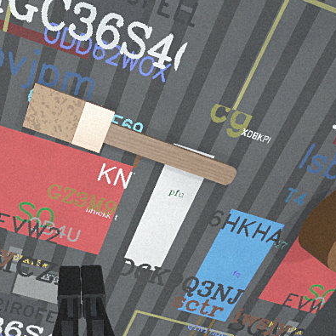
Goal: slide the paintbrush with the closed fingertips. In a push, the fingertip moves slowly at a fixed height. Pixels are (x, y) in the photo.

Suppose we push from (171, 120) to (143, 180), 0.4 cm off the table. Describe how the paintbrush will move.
It slides, and turns clockwise by about 30° (seen from above).
